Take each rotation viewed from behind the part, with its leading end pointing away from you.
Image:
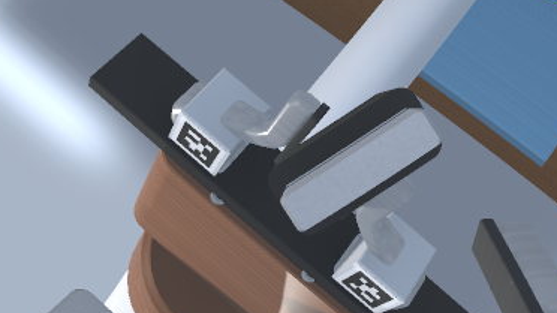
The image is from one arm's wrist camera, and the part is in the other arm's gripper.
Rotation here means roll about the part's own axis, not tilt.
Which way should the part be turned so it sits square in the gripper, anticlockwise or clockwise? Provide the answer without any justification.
clockwise
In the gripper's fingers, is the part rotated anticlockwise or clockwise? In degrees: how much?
17° anticlockwise
